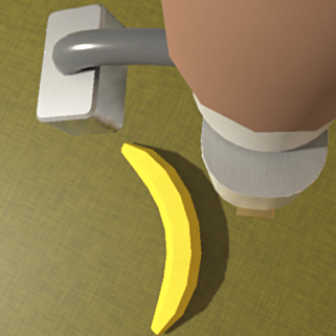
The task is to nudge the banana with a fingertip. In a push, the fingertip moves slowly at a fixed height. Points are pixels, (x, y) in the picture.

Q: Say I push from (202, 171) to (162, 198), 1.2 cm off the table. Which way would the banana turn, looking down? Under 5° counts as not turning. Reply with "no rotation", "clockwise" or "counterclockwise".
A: counterclockwise

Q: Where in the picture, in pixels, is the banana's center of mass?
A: (171, 228)

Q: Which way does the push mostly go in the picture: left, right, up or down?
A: left
